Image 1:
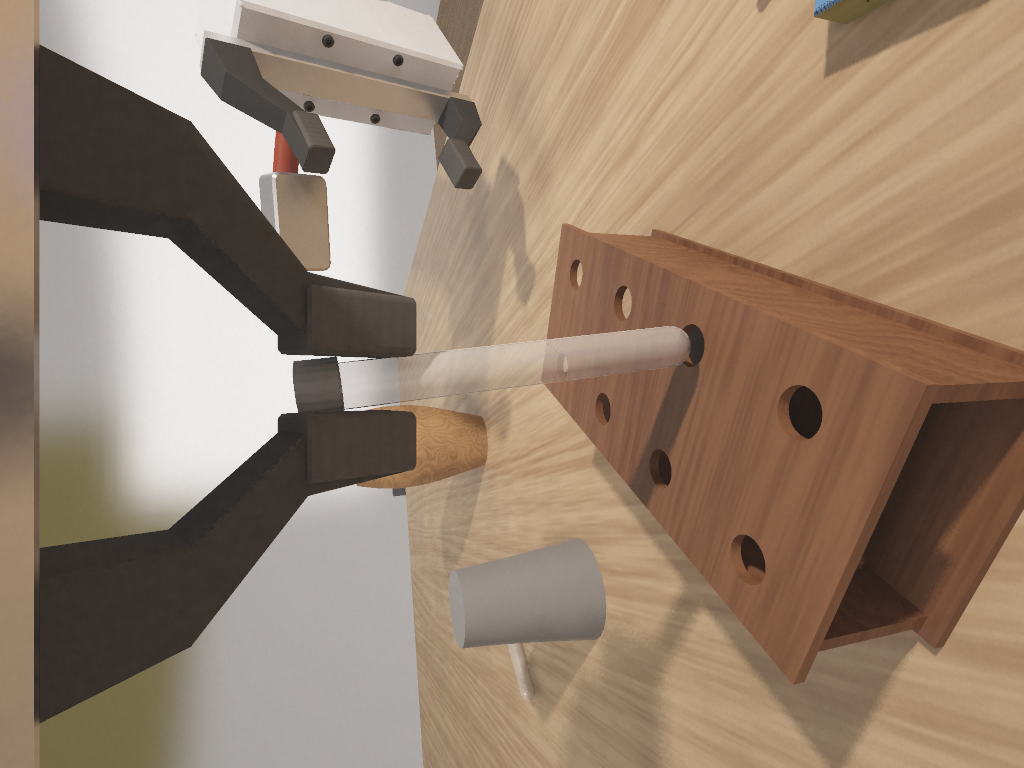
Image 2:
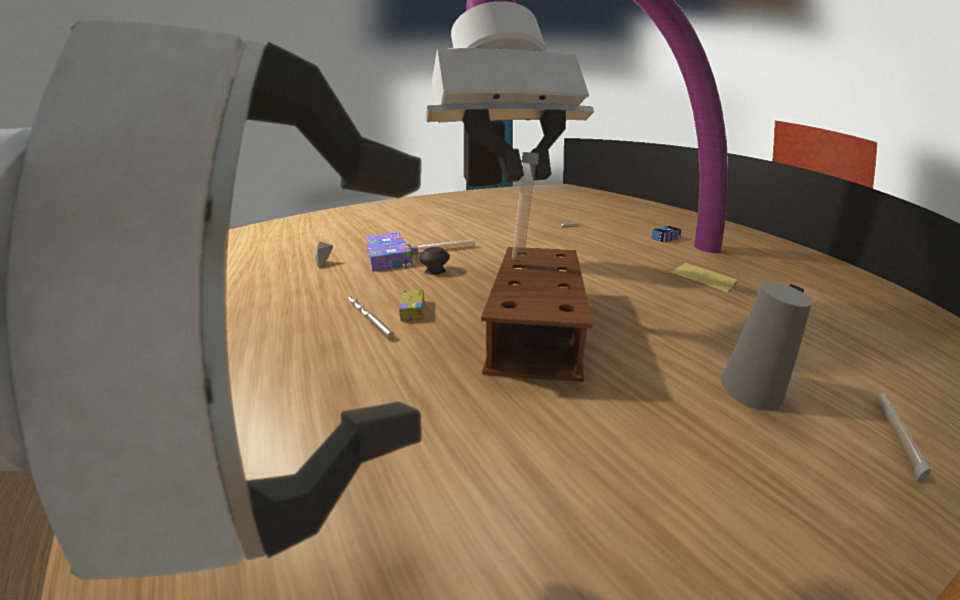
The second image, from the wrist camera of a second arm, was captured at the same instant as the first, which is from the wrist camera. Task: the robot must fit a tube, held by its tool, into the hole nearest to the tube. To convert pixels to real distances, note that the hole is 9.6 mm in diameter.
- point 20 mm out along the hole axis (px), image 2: [519, 240]
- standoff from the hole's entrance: 3.1 mm
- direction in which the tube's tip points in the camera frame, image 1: [0.96, -0.12, 0.25]
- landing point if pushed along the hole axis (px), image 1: [699, 344]
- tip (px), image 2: [517, 261]
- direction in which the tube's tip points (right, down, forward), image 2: [-0.08, 0.89, 0.45]
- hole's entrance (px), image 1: [690, 345]
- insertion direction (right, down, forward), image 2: [0.02, 0.91, 0.42]
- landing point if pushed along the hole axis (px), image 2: [517, 265]
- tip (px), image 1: [687, 344]
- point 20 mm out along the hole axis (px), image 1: [610, 346]
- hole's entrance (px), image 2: [518, 266]
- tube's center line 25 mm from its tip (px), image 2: [521, 228]
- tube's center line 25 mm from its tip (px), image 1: [579, 357]
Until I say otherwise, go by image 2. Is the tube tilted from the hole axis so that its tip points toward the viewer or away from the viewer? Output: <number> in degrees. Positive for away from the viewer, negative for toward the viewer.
1
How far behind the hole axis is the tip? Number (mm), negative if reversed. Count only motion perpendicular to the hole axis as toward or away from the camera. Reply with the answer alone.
2.8
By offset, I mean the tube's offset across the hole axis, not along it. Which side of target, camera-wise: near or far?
Far.
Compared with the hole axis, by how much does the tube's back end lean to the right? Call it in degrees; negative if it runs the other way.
6
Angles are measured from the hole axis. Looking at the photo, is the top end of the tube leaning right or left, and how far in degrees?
Right, 6°
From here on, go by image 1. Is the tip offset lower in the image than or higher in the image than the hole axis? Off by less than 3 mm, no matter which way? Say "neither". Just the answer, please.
neither
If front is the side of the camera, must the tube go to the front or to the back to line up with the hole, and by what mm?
To the back, 3.0 mm.
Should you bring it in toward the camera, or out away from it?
Out away from it
